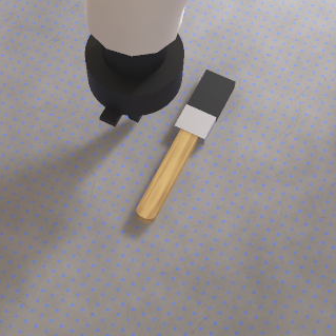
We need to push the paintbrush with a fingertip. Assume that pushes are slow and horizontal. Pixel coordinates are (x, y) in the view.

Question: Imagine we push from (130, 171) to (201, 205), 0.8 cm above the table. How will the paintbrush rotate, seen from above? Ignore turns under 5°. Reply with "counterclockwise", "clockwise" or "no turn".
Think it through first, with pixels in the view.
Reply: In the view, it goes mostly right.
The center of mass is at (187, 137).
The push's line passes below the center of mass.
Pushing right, below the center of mass, turns it counterclockwise.
Answer: counterclockwise
